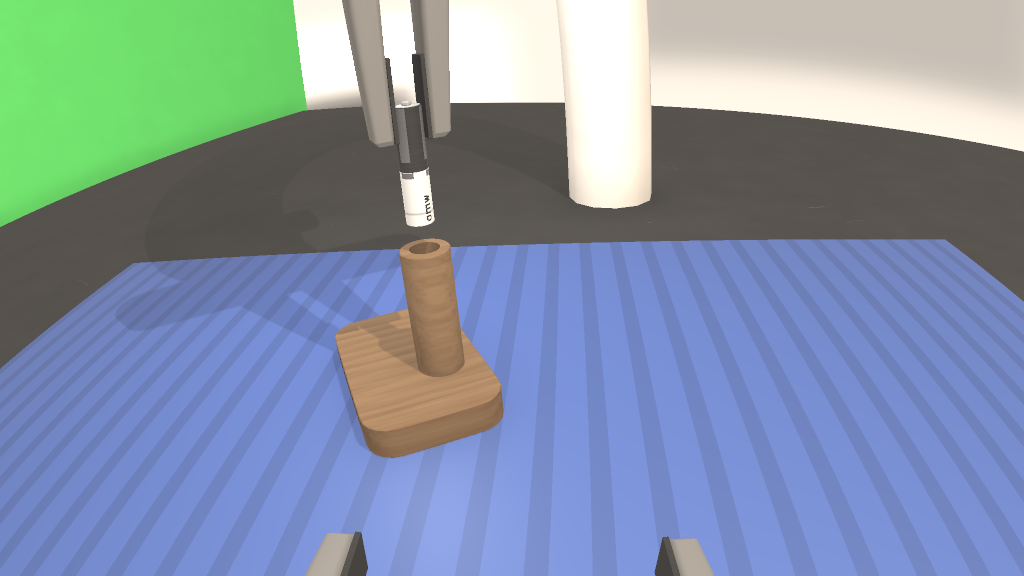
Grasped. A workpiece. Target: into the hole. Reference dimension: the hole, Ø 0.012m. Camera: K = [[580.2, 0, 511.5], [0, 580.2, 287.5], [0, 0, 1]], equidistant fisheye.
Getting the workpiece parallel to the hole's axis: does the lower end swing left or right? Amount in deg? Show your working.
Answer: Lower end at (420, 222)
30 mm back along its center line: (410, 143)
If it were straight, that would be at (410, 143)
The difference has a component of 0.2 px right
At about 2.81 px/mm, that's 0.2 / 2.81 = 0.1 mm
Its upper end leans asin(0.1 / 30) = 0° that way
So: 0°
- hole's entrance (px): (424, 248)
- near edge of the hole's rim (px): (425, 253)
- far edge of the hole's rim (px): (423, 242)
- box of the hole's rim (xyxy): [409, 242, 439, 254]
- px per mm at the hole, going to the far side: 1.0
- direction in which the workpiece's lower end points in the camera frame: [0.07, 0.89, 0.44]
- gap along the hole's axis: 10.7 mm
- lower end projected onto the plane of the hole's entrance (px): (424, 248)
